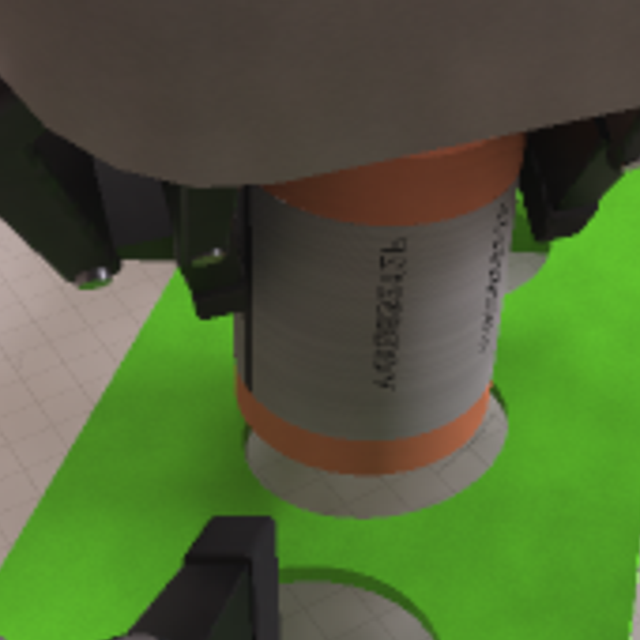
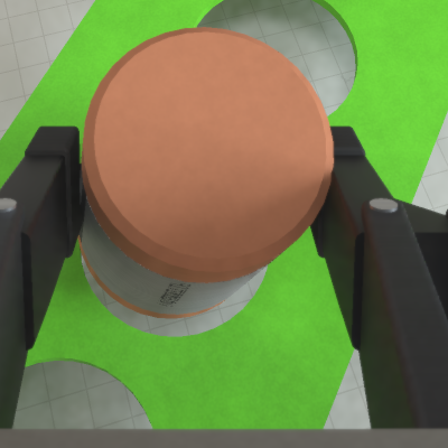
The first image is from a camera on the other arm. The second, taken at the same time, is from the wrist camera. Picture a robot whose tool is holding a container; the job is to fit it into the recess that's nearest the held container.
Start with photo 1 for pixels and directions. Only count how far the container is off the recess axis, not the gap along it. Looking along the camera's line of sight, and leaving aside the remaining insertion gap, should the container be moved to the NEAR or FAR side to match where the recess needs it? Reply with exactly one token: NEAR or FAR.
NEAR
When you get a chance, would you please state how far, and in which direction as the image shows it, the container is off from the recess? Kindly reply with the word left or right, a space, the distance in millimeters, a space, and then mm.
left 1.7 mm
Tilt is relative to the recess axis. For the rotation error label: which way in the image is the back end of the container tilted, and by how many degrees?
Right, 8°
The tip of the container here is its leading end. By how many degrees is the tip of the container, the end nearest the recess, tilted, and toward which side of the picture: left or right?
8° to the left
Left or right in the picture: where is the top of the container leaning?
Right
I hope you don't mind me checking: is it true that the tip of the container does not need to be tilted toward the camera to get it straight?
No
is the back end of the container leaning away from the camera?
no
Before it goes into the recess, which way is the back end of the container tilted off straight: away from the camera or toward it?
The back end is tilted 4° toward the camera.
